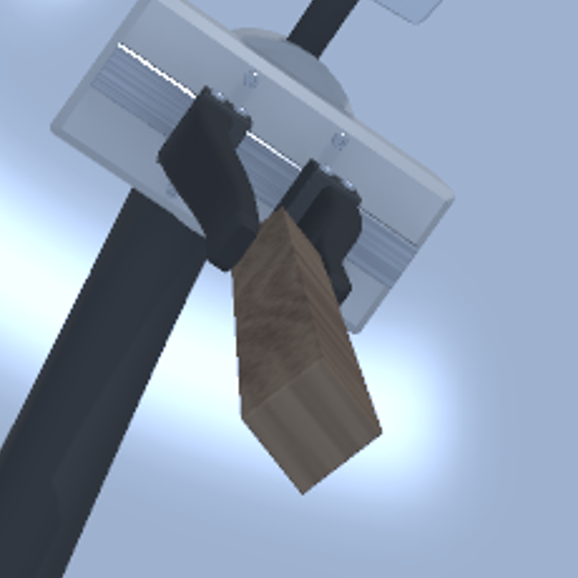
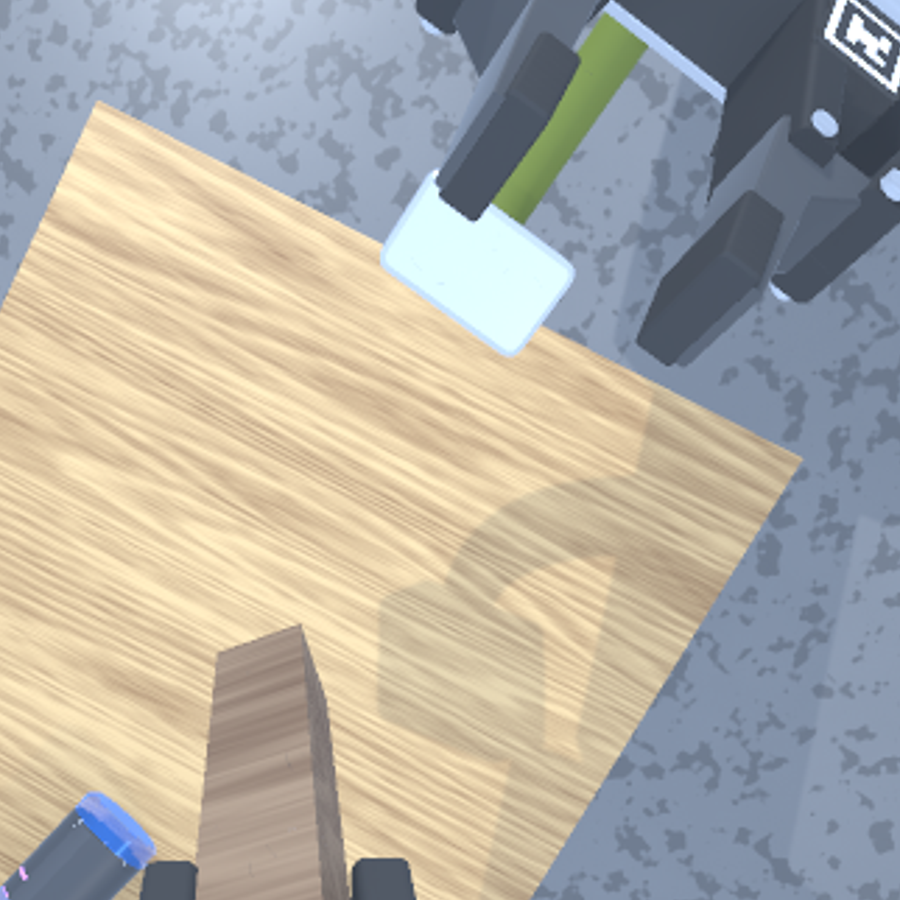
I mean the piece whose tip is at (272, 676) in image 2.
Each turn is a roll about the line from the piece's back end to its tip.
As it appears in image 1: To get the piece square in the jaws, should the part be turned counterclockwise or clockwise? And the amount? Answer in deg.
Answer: 18° counterclockwise

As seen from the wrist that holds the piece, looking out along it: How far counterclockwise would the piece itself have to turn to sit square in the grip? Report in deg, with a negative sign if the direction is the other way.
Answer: -18

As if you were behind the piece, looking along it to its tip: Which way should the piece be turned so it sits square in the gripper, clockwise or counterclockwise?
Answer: clockwise

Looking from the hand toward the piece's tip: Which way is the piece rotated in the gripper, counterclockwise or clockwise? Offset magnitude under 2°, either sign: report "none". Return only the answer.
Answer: counterclockwise
